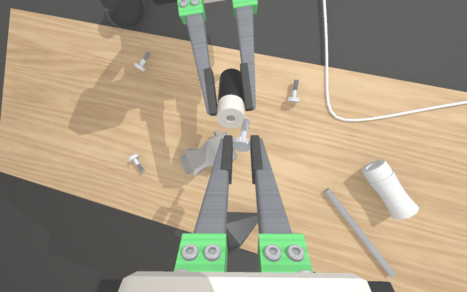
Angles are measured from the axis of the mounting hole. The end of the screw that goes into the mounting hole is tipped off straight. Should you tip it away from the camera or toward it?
away
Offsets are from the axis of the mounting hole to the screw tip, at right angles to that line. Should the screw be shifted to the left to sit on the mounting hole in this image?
Yes
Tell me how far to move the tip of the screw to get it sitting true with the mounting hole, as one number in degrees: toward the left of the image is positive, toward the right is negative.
10°
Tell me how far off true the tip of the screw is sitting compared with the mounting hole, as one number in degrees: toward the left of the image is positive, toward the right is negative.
-10°
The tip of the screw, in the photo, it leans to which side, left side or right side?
right
